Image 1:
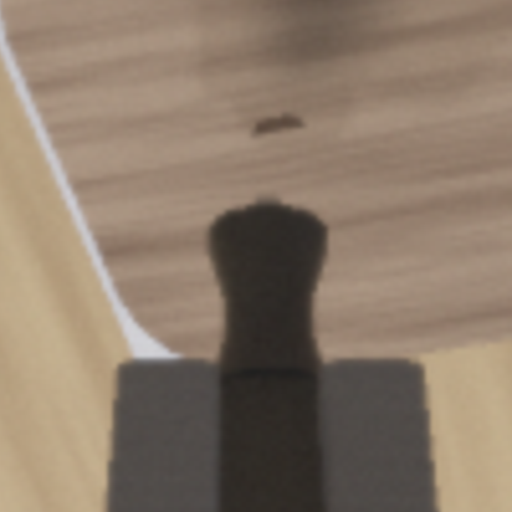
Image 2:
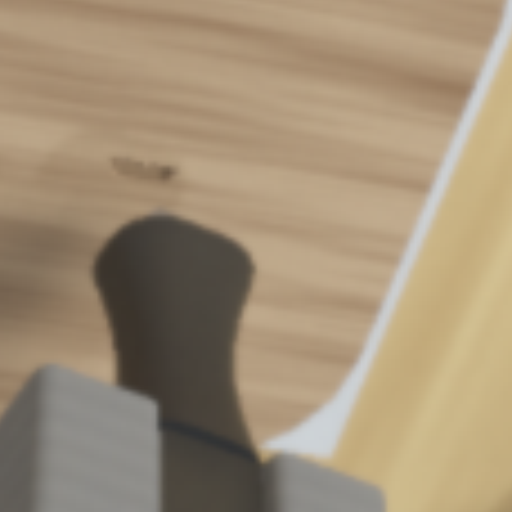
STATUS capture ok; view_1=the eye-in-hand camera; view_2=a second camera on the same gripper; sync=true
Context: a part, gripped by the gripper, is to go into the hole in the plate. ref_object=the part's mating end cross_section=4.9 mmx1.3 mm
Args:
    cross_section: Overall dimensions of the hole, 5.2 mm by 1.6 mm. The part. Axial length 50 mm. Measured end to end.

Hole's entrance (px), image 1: (276, 124)
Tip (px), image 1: (267, 200)
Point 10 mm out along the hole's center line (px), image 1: (275, 197)
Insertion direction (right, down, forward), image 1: [0.02, -0.60, 0.80]
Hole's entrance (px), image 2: (142, 171)
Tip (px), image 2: (172, 217)
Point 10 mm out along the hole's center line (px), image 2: (145, 264)
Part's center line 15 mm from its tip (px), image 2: (175, 370)
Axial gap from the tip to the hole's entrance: 7 mm
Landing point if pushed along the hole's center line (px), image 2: (169, 149)
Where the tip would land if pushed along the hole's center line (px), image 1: (268, 146)
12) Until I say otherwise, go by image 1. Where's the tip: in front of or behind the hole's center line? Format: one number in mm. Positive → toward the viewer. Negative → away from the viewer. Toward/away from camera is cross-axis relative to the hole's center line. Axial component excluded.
-3
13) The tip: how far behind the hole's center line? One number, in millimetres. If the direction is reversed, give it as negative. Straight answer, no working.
3
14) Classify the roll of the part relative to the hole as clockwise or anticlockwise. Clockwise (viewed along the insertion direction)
Clockwise
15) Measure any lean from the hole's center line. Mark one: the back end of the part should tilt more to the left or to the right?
left
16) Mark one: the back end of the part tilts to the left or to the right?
right
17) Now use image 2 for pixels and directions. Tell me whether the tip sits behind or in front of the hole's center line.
In front
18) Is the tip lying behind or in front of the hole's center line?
In front
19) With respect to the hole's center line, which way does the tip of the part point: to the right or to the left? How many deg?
Right, 1°
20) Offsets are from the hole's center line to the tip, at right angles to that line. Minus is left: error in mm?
2 mm
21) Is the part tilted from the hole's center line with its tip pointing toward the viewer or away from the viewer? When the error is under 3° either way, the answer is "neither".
neither
